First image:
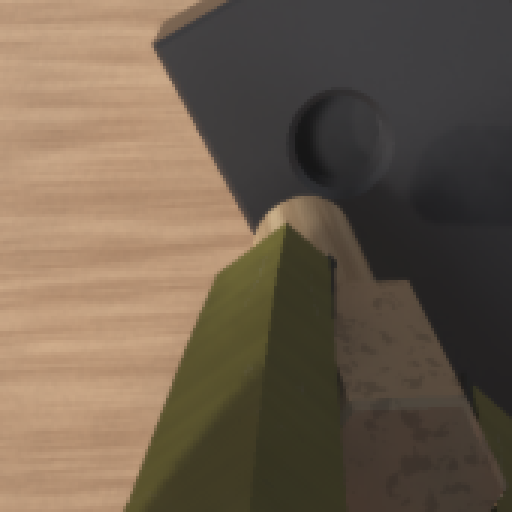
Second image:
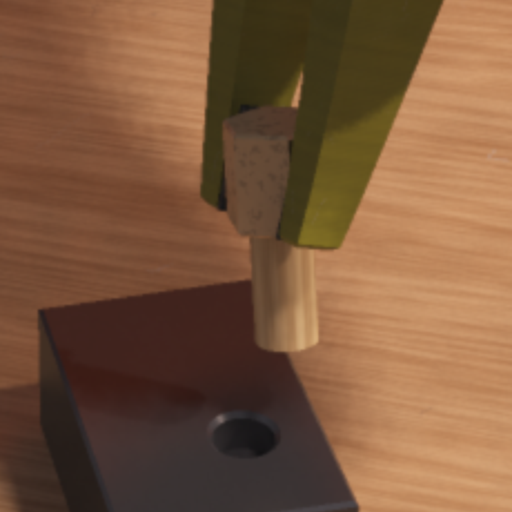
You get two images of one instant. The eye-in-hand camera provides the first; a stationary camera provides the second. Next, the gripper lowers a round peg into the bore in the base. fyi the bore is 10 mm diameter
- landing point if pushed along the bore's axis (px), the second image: [283, 414]
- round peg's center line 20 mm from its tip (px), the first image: [348, 366]
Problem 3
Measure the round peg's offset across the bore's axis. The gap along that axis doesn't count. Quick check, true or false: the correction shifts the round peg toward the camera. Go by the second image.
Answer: True
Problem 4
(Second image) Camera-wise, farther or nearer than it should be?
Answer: Farther
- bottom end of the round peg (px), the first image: [302, 243]
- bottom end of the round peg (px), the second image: [286, 339]
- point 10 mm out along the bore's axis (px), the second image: [245, 385]
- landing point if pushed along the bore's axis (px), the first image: [295, 206]
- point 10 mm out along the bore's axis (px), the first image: [348, 162]
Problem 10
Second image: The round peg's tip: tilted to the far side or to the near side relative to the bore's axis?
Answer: near side
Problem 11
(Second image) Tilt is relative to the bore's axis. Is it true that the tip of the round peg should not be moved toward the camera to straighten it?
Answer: Yes
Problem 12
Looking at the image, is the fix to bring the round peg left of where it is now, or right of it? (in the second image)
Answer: The fix is to bring it left.
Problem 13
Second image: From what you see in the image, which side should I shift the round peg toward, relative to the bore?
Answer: The left
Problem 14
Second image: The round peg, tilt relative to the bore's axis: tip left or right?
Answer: right
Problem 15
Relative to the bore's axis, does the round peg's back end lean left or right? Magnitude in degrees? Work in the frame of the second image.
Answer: 5 degrees left
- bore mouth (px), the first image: [340, 143]
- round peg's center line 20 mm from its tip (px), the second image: [280, 219]
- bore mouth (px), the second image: [243, 434]
